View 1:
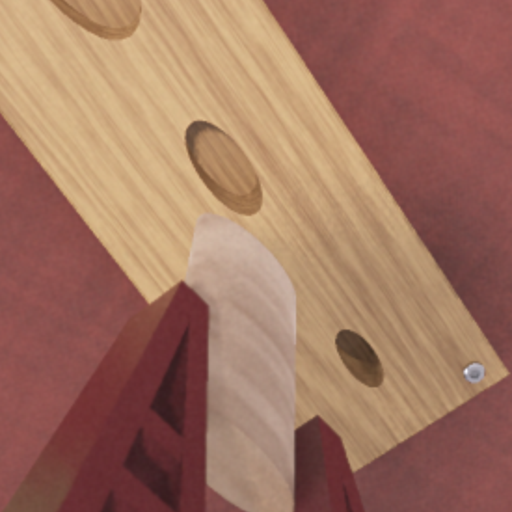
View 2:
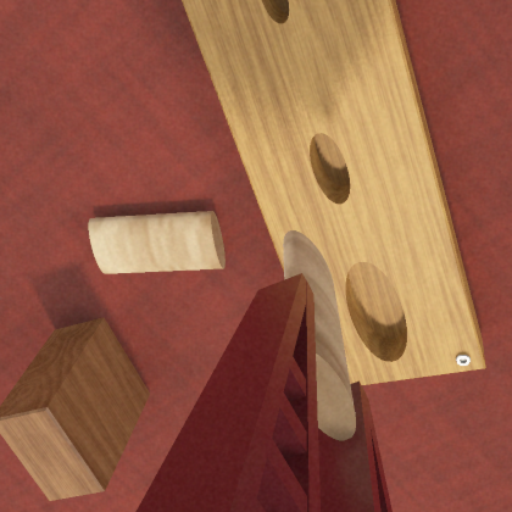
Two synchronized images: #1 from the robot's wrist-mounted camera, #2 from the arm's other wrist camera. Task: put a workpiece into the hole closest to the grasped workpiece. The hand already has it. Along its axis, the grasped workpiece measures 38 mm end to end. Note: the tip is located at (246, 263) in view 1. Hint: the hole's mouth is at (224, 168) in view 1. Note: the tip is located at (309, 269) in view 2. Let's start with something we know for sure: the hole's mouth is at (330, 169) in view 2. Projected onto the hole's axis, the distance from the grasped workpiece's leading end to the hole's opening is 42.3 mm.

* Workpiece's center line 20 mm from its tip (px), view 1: (238, 354)
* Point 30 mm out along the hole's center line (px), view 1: (243, 236)
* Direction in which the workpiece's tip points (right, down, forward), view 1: [0.06, -0.39, 0.92]
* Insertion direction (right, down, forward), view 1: [-0.10, -0.27, 0.96]
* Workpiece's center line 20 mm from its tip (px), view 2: (315, 327)
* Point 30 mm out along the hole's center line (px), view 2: (314, 230)
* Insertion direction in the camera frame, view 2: [0.13, -0.43, 0.89]
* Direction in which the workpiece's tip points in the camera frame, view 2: [-0.06, -0.36, 0.93]
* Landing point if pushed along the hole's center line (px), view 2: (331, 174)
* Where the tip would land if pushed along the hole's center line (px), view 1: (219, 161)
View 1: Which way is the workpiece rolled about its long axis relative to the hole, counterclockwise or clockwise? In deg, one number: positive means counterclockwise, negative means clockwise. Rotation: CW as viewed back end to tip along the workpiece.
7
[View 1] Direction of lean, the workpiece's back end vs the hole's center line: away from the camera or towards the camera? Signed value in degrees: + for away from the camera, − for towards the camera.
5
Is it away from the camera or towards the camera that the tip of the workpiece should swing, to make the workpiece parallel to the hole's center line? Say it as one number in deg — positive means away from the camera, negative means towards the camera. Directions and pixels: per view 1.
5
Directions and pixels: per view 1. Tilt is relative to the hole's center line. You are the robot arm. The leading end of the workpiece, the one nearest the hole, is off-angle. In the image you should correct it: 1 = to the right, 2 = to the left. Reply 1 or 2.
2
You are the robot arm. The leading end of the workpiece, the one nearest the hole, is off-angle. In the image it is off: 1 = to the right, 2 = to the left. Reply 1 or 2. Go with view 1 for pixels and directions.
1
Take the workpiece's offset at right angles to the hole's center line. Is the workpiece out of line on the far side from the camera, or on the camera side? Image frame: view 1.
On the camera side, 1.5 mm.
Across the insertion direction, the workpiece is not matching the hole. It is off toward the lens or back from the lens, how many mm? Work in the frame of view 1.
Toward the lens, 1.5 mm.
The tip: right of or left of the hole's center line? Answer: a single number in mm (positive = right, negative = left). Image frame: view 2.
0.8
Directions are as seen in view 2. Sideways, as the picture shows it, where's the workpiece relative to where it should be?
Too far right
